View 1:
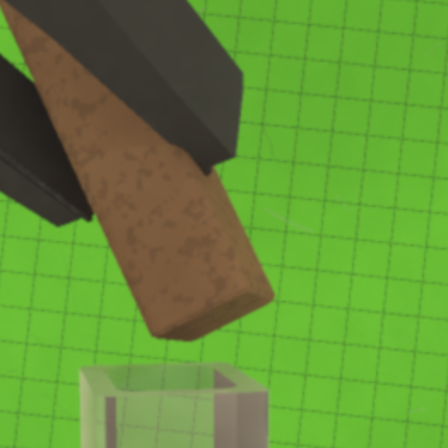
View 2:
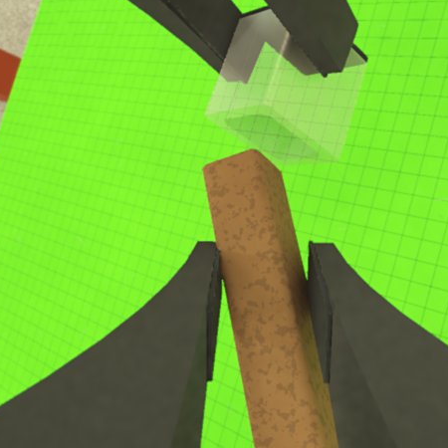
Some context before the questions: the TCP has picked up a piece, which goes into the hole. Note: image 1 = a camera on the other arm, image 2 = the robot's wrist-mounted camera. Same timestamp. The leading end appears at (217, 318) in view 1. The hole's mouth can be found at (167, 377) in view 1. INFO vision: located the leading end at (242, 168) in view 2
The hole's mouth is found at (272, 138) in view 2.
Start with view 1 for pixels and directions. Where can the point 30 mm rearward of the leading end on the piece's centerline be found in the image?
(114, 98)
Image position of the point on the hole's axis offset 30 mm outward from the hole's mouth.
(165, 119)
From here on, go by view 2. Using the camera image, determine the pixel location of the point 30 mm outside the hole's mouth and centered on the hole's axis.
(228, 271)
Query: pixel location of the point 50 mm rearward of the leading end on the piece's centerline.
(293, 407)
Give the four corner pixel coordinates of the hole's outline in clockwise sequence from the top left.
(219, 119), (265, 112), (323, 156), (277, 160)
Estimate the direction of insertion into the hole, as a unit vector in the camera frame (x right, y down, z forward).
[0.30, -0.91, 0.30]
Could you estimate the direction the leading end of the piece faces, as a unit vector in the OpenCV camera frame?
[-0.19, -0.92, 0.35]
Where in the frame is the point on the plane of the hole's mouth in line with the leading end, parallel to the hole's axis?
(252, 140)
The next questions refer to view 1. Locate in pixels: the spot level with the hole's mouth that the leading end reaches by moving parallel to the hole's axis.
(217, 376)
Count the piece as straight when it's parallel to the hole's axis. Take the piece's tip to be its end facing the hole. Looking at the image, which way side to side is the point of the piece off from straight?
Right
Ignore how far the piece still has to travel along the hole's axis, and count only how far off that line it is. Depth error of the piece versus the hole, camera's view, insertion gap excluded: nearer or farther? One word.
farther
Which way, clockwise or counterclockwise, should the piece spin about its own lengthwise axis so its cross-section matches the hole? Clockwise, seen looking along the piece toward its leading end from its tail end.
counterclockwise
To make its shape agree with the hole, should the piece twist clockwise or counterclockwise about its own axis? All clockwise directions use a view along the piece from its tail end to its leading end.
counterclockwise
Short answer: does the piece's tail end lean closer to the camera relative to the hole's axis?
no
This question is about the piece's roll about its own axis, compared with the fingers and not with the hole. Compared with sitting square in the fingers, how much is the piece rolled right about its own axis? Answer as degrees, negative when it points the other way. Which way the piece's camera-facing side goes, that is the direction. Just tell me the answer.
21
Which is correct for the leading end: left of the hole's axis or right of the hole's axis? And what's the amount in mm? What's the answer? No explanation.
right, 6.0 mm
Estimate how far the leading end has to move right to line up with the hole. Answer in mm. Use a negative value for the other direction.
-6.0
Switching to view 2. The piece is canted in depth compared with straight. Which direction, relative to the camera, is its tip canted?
Away from the camera
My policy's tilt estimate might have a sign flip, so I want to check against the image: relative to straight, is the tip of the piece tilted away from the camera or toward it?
The tip is tilted away from the camera.
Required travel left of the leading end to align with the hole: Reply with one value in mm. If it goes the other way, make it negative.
-3.9
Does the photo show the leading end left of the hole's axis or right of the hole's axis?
left
